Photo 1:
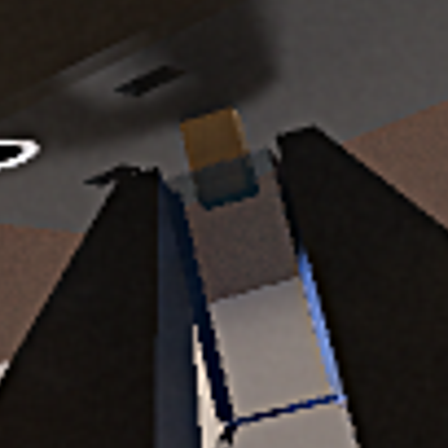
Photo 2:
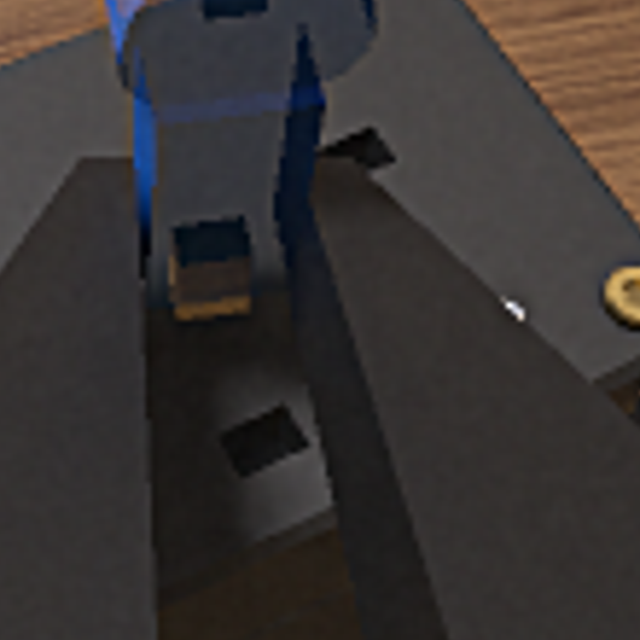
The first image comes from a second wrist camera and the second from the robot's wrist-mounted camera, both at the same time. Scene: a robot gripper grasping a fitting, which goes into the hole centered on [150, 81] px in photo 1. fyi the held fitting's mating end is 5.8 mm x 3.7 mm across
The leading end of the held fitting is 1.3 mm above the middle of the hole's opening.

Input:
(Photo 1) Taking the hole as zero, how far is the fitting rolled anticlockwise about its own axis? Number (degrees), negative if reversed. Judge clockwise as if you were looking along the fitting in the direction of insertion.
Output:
-18
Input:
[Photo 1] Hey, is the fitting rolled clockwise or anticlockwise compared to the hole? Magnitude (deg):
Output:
18 degrees clockwise
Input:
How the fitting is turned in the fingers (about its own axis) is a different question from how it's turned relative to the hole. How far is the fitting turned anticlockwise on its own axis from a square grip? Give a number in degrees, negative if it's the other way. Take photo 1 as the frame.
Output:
9
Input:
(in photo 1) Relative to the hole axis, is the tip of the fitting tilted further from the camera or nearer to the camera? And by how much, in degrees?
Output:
0 degrees
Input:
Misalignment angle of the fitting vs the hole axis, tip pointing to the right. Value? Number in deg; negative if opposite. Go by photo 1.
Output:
0
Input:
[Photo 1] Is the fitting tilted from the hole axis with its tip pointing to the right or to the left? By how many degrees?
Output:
0 degrees
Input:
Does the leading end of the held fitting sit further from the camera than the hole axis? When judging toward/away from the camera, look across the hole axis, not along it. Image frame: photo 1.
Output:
yes
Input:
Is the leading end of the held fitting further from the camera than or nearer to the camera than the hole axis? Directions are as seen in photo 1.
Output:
further
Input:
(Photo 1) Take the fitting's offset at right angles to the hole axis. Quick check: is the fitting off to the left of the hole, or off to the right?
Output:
It's off to the right.
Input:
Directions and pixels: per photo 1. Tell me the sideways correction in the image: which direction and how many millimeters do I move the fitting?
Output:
Left, 4.9 mm
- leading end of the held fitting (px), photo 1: (210, 119)
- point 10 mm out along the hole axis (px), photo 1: (173, 178)
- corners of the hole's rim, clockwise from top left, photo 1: (111, 90), (163, 65), (188, 72), (137, 96)
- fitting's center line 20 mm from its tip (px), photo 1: (255, 302)
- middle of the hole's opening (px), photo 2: (263, 441)
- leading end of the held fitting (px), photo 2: (207, 297)
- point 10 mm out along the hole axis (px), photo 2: (273, 384)
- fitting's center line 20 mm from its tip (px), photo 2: (220, 161)
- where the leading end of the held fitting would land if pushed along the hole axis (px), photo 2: (206, 304)
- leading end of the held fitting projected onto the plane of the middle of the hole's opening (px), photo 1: (207, 108)
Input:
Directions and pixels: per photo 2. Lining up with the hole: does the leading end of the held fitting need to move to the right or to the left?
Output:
right
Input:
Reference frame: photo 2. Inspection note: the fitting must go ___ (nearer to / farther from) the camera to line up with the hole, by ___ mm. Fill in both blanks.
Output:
Nearer to, 11.6 mm
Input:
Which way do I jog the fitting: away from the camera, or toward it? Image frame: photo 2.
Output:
toward
